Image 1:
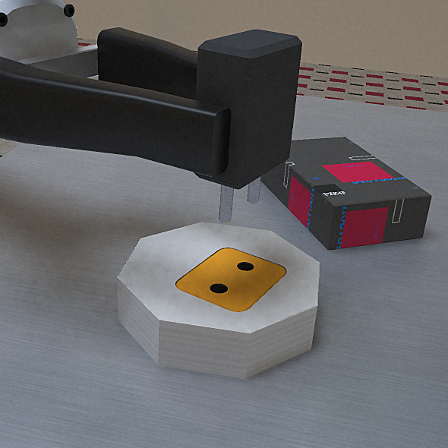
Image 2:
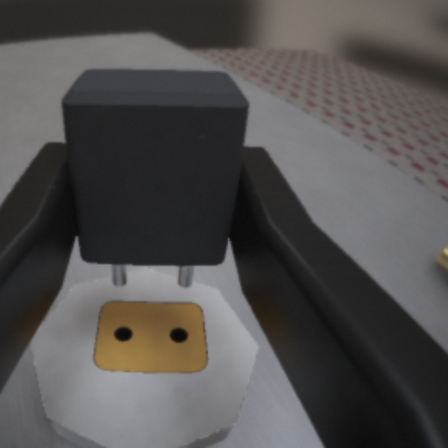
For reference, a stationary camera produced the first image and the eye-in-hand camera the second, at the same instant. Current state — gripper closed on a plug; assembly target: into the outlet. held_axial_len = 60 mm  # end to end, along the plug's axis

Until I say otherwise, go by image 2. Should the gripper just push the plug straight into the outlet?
No. Shift the plug 0.6 mm nearer to the camera. Then guide it straight in.
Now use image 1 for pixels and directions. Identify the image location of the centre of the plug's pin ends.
[239, 210]
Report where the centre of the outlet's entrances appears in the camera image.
[232, 277]
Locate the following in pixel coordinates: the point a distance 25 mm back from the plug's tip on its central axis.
[244, 143]
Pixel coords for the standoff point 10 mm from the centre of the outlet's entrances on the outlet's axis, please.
[234, 253]
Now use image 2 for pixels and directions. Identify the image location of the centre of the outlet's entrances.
[151, 335]
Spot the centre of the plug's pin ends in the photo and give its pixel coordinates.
[152, 283]
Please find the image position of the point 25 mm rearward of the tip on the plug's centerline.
[153, 216]
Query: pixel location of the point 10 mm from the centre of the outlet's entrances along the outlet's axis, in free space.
[151, 319]
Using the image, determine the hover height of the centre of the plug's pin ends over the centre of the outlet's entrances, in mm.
27.6 mm
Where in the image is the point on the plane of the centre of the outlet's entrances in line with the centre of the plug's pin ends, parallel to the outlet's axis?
[151, 333]
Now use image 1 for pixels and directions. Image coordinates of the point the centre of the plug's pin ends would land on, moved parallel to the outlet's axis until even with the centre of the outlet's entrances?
[234, 277]
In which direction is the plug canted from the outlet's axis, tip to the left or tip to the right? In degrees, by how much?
left, 0.1°
